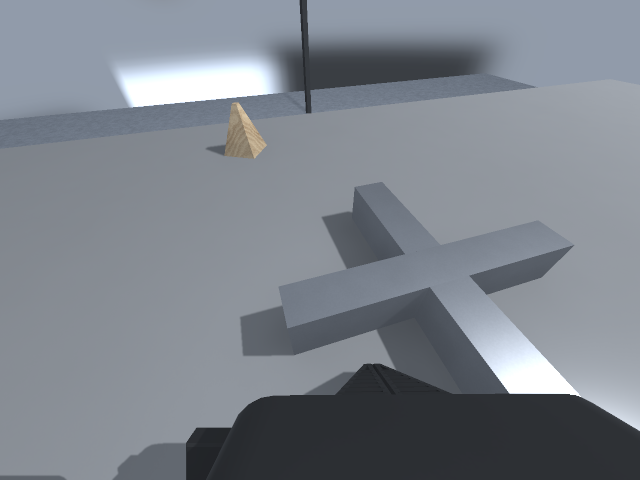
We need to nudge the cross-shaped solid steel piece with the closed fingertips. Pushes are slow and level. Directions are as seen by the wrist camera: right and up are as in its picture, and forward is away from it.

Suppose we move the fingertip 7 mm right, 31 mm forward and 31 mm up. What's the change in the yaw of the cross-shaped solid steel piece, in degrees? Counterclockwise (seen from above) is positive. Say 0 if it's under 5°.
-9
